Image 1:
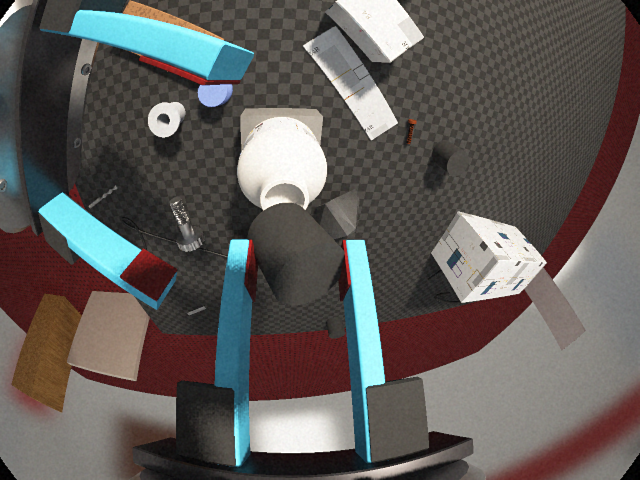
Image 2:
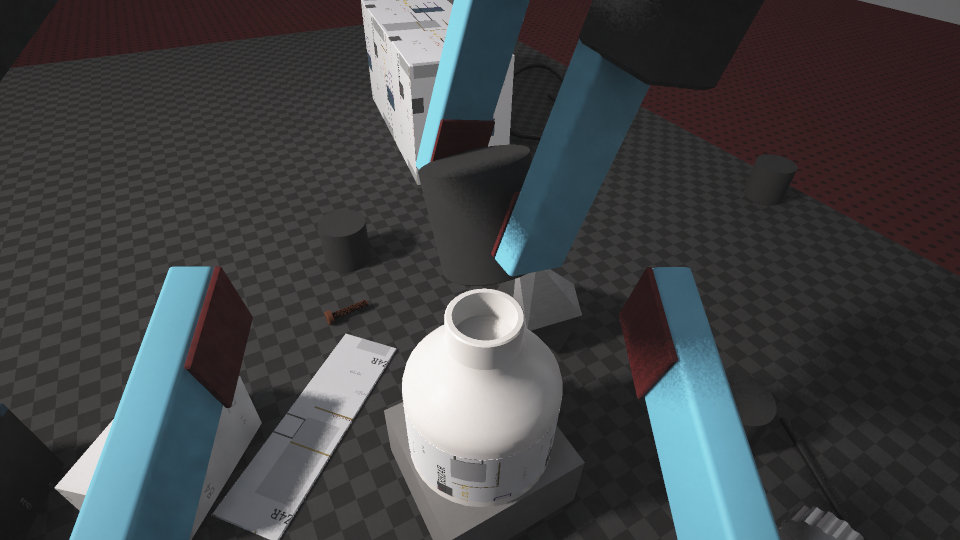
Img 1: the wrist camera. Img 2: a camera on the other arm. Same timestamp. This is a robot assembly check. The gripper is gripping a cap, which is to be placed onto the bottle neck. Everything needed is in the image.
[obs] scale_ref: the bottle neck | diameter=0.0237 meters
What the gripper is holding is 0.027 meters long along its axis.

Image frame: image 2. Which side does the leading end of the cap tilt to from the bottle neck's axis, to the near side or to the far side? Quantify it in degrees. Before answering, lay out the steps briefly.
If it were straight, the cap would be seen about 50° from end-on
It's seen about 67° from end-on
Its tail end leans 67 - 50 = 17° to the far side, so its leading end points to the near side
So: near side, 17°
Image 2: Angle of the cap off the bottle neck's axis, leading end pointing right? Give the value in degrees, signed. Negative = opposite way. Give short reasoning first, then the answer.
Leading end at (494, 261)
20 mm back along its center line: (479, 187)
If it were straight, that would be at (497, 196)
The difference has a component of 18.7 px left
At about 4.18 px/mm, that's 18.7 / 4.18 = 4.5 mm
Its tail end leans asin(4.5 / 20) = 13° that way, so its leading end points right
So: 13
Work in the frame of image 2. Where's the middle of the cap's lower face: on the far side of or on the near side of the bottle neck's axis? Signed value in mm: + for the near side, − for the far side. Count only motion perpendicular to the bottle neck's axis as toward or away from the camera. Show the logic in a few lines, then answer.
Image 2: leading end at (494, 261), bottle neck at (484, 315)
Image 1: leading end at (279, 232), bottle neck at (284, 201)
Let g be the gap along the axis, d the offset away from image 2's camera, and s the offset to the right in image 2
s ≈ 2.0 mm
In image 2 it looks 14.0 mm out along the axis: 0.69 g + 0.72 d - 0.01 s = 14.0
In image 1 it looks -3.2 mm across the axis (right is positive): 0.8 d - 0.6 s = -3.2
Solving: g = 22.9 mm, d = -2.5 mm
So: 2.5
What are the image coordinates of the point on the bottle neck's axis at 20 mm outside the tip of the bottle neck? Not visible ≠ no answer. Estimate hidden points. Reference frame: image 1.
(287, 227)
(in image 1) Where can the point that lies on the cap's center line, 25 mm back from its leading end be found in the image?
(309, 273)
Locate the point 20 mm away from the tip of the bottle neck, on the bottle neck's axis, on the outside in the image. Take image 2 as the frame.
(486, 263)
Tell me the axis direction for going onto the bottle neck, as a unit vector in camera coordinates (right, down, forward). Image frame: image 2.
[-0.03, 0.76, 0.65]
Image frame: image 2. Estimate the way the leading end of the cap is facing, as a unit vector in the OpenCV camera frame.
[0.19, 0.90, 0.40]
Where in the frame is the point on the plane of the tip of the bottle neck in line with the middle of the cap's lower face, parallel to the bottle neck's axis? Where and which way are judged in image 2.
(491, 321)
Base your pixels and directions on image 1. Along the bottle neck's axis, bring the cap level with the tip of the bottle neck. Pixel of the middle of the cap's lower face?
(278, 202)
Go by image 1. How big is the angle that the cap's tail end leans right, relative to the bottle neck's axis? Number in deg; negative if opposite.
20
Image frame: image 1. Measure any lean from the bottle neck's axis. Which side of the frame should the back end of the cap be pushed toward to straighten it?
Left
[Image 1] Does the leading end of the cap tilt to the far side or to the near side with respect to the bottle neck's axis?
far side
